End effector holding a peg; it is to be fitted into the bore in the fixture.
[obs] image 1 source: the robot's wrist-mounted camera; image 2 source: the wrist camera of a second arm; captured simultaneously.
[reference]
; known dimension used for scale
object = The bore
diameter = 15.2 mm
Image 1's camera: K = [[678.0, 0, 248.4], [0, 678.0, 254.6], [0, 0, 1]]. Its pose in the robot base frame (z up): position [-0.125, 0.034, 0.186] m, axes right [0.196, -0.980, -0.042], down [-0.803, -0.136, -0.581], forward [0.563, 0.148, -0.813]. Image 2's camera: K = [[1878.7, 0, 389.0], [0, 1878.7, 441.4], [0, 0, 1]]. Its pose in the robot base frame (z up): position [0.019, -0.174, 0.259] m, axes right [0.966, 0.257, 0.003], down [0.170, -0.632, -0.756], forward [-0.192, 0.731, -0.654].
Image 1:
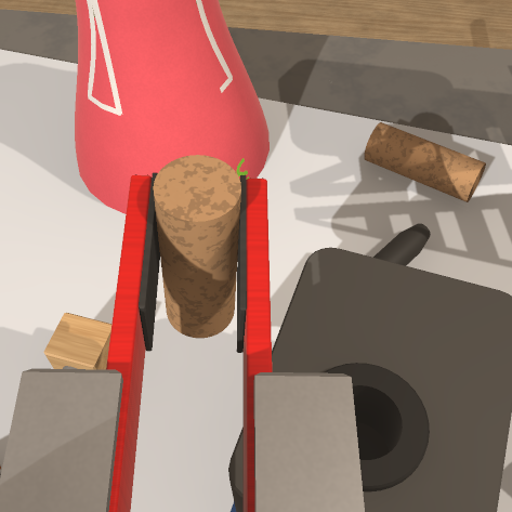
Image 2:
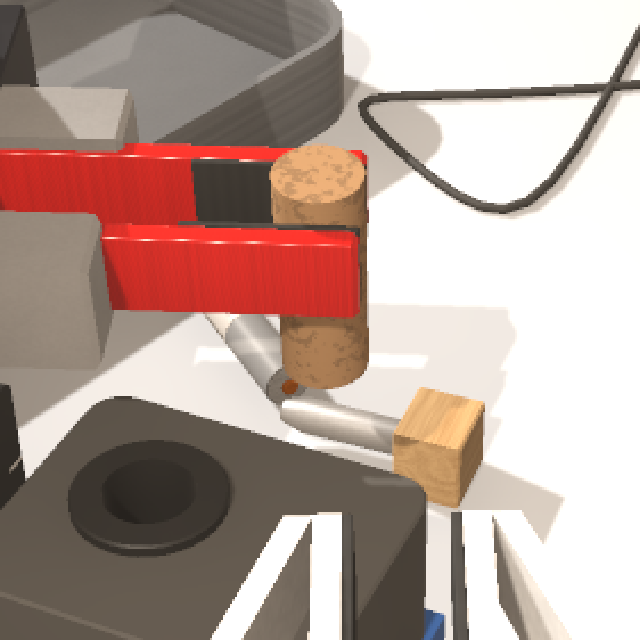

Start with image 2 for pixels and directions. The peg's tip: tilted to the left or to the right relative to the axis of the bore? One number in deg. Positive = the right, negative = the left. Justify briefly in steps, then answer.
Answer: Tip at (325, 359)
30 mm back along its center line: (319, 220)
If it were straight, that would be at (322, 210)
The difference has a component of 3.5 px to the left
At about 6.32 px/mm, that's 3.5 / 6.32 = 0.6 mm
Its top leans asin(0.6 / 30) = 1° that way, so its tip points to the right
Final answer: 1
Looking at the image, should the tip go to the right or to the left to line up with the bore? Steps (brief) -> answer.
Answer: Tip at (325, 359), bore at (148, 491)
Gap along the axis ≈ 2.2 mm
Pushed straight in, it lands at (325, 369)
Its miss has a component of 184.1 px to the right
Scale that way ≈ 6.13 px/mm
Offset = 184.1 / 6.13 = 30.0 mm
Final answer: left
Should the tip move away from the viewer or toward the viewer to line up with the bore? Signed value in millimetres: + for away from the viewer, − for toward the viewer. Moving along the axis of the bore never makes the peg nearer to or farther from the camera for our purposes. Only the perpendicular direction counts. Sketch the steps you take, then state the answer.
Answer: Image 2: tip at (325, 359), bore at (148, 491)
Image 1: tip at (200, 307), bore at (362, 421)
Let g be the gap along the axis, d the offset away from image 2's camera, and s the offset to the right in image 2
s ≈ 30.0 mm
In image 2 it looks 18.8 mm out along the axis: 0.74 g + 0.67 d - 0.05 s = 18.8
In image 1 it looks -38.6 mm across the axis (right is positive): -0.88 d - 0.47 s = -38.6
Solving: g = 2.2 mm, d = 27.8 mm
Final answer: -27.8
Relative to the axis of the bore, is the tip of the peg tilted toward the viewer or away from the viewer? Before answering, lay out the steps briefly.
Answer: If it were straight, the peg would be seen about 52° from end-on
It's seen about 47° from end-on
Its top leans 52 - 47 = 5° toward the viewer, so its tip points away from the viewer
Final answer: away
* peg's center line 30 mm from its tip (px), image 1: (198, 221)
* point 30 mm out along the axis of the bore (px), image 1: (380, 349)
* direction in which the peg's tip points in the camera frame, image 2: [0.01, 0.70, 0.72]
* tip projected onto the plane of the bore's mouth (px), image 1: (201, 313)
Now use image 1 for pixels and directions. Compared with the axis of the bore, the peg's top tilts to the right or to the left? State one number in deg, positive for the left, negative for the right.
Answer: -5
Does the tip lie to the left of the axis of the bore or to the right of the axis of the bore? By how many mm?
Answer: left, 32.5 mm
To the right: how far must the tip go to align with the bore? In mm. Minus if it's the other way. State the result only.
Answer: 32.5
